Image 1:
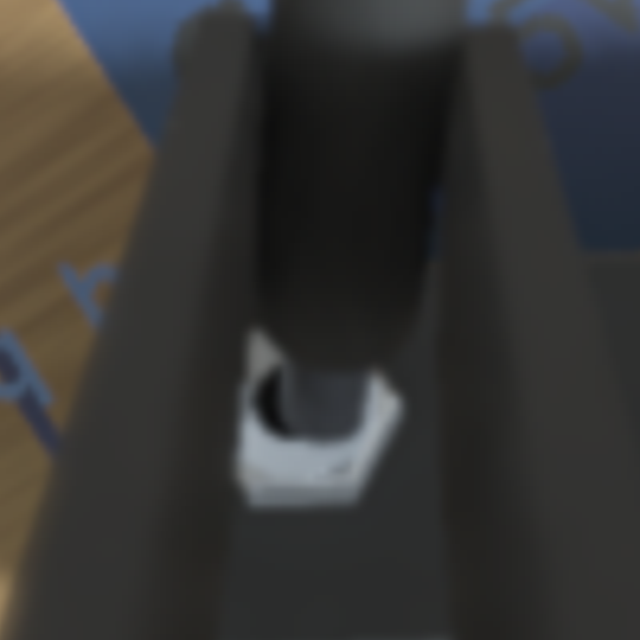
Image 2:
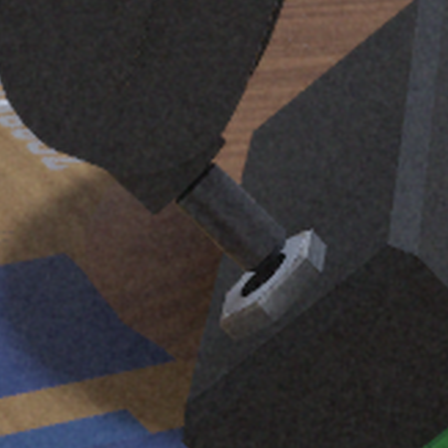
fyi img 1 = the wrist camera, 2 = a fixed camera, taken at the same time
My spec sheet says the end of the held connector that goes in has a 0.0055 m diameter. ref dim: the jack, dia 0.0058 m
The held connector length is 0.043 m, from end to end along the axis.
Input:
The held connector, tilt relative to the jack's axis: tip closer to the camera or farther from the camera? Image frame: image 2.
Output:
Closer
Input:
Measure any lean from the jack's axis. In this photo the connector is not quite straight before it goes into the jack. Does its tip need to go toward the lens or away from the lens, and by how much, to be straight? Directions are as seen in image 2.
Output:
Away from the lens, 6.6°
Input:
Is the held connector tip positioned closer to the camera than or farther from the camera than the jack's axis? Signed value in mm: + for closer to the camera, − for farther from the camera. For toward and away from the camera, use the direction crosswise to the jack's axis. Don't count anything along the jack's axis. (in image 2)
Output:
-1.0
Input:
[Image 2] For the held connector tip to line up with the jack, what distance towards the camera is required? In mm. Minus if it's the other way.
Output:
1.0
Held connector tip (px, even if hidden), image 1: [322, 415]
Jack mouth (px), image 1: [296, 400]
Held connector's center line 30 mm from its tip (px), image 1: [360, 69]
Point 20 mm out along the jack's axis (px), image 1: [282, 205]
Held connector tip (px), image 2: [272, 257]
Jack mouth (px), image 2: [263, 275]
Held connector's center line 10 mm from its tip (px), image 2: [196, 184]
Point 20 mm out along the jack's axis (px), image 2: [118, 125]
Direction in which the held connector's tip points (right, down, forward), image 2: [0.70, 0.70, 0.14]
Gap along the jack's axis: 0.4 mm
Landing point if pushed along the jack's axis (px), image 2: [274, 260]
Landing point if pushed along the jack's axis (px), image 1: [323, 418]
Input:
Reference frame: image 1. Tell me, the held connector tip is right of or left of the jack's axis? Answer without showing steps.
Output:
Right
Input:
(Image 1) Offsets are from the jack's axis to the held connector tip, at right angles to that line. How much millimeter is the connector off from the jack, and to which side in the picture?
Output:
1.6 mm to the right
